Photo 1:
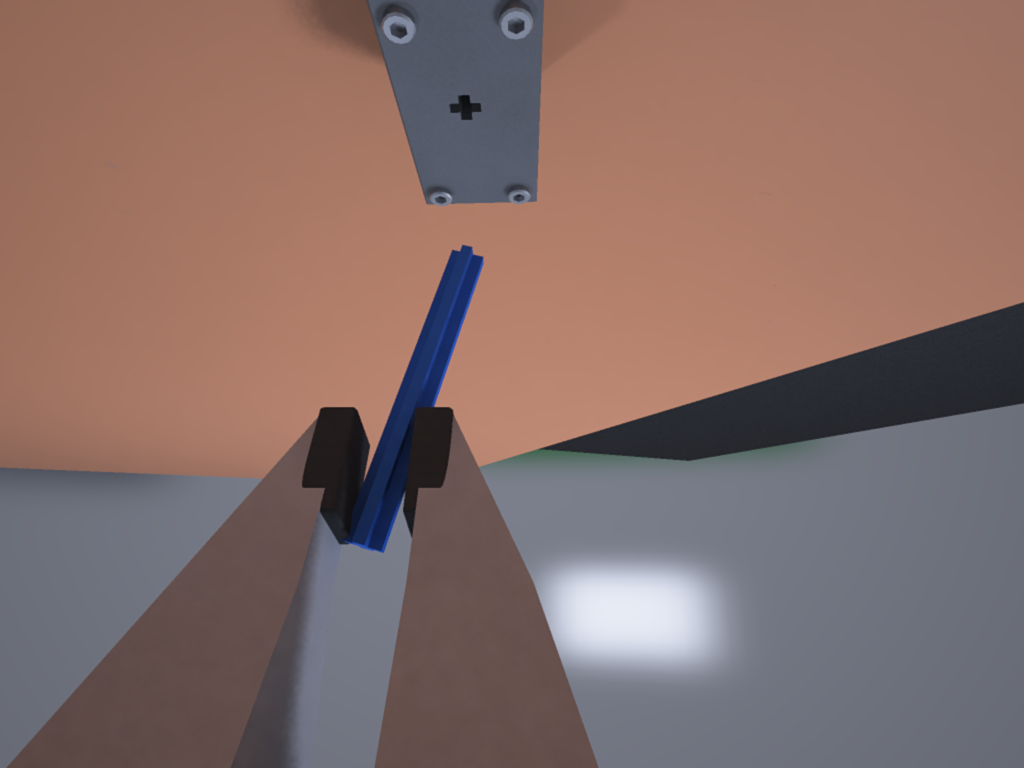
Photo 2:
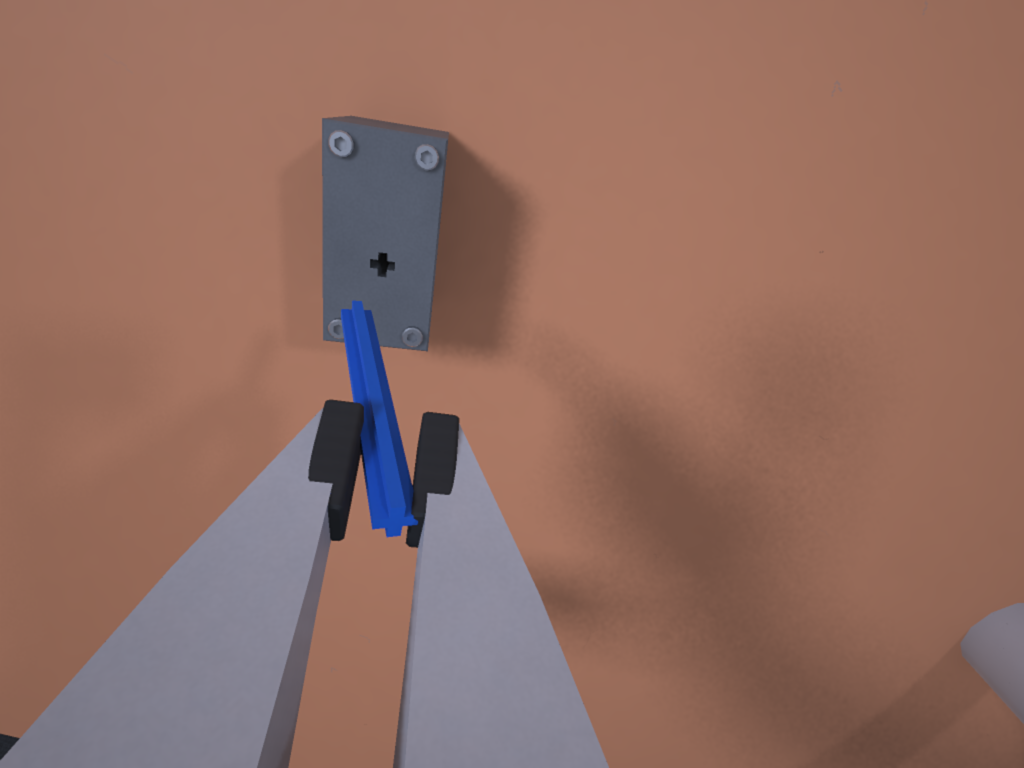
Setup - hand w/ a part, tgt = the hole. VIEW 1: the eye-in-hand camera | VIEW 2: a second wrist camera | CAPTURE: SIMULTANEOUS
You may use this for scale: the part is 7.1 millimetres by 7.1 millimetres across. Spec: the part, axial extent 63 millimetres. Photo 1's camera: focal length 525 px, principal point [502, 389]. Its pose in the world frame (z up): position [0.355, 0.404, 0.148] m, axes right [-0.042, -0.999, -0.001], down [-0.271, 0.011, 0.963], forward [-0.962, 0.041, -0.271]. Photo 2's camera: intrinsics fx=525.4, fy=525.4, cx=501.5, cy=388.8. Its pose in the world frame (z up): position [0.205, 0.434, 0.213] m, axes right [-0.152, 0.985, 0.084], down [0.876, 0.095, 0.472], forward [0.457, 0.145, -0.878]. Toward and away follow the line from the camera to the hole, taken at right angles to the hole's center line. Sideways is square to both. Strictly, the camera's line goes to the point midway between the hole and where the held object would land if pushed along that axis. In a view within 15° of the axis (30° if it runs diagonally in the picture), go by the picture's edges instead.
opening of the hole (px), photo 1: [465, 107]
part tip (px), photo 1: [468, 256]
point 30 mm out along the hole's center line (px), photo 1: [462, 216]
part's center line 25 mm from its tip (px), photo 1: [432, 353]
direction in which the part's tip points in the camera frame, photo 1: [0.26, -0.88, 0.40]
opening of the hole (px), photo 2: [382, 264]
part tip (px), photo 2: [356, 313]
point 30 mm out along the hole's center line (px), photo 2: [369, 295]
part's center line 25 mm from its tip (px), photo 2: [367, 374]
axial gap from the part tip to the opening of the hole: 41.0 mm
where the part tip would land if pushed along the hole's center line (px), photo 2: [377, 268]
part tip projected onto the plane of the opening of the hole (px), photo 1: [471, 103]
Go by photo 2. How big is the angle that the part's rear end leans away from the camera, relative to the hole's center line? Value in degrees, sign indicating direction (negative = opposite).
4
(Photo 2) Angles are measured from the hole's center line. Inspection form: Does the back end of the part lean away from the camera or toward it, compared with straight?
The back end leans 4° away from the camera.
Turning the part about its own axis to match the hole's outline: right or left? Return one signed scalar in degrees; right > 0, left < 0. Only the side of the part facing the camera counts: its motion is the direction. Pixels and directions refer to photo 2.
-2
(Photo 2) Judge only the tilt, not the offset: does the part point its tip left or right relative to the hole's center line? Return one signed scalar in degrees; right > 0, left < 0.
-17
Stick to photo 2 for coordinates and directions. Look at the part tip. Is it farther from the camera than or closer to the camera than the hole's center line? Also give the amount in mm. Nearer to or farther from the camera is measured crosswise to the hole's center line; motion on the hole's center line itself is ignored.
1.7 mm farther
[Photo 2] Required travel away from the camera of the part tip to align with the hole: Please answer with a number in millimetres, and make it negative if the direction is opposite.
-1.7
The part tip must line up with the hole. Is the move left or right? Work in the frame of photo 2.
right
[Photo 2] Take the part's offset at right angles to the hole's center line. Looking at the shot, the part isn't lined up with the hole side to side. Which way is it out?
Left
